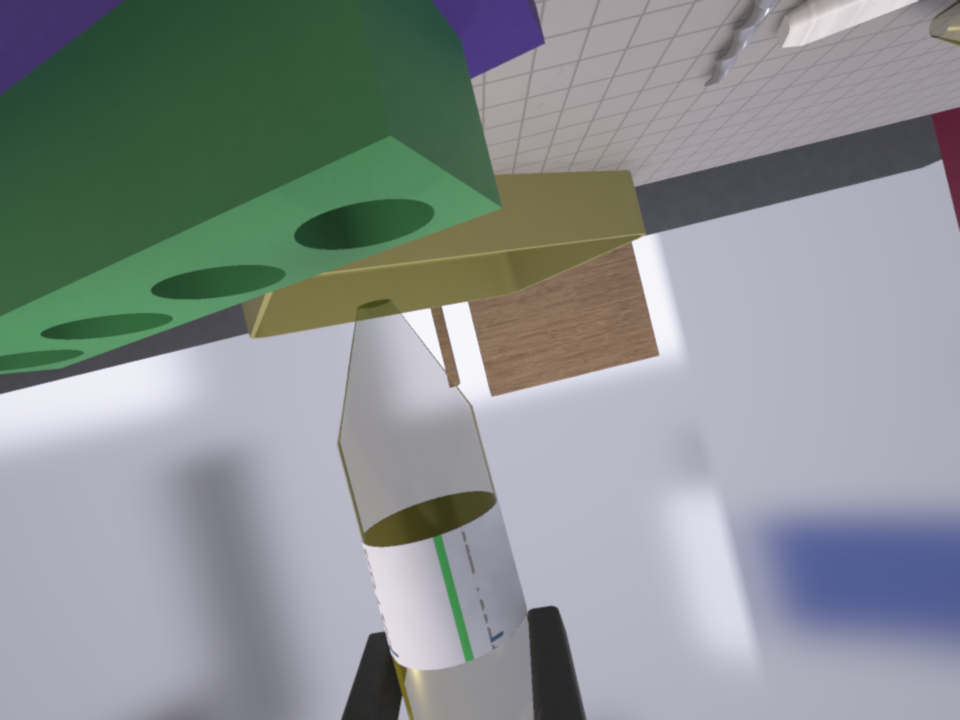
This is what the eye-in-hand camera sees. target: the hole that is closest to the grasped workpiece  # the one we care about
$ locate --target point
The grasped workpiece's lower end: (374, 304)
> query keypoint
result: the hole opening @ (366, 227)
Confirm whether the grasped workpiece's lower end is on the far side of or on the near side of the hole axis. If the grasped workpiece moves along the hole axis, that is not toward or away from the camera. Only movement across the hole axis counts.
near side

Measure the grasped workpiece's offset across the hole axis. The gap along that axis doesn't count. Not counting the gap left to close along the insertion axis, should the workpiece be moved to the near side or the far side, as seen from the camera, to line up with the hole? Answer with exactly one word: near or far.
far

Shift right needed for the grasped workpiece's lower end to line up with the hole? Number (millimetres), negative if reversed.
2.1

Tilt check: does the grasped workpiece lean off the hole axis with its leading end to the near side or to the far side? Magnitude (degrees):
1° to the far side

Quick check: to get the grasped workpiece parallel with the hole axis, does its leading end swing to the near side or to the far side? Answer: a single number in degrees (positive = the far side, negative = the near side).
-1

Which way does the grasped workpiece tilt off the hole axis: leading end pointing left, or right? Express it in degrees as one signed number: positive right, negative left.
-1

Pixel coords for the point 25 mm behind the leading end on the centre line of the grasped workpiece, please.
(408, 433)

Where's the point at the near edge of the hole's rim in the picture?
(361, 202)

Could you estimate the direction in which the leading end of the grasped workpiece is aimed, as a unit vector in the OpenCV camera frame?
[-0.26, -0.97, 0.02]

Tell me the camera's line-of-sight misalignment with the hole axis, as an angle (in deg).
73

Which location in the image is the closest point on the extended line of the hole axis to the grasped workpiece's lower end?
(386, 306)

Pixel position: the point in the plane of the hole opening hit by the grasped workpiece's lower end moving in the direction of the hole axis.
(353, 220)

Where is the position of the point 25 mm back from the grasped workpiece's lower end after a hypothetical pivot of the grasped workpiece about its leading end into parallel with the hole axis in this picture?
(406, 433)
